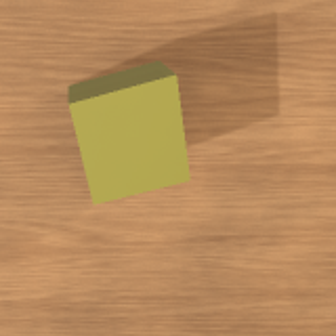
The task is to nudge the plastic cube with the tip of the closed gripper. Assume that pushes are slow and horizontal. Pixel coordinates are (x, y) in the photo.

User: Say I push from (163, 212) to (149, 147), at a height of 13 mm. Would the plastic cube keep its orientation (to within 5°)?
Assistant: No.
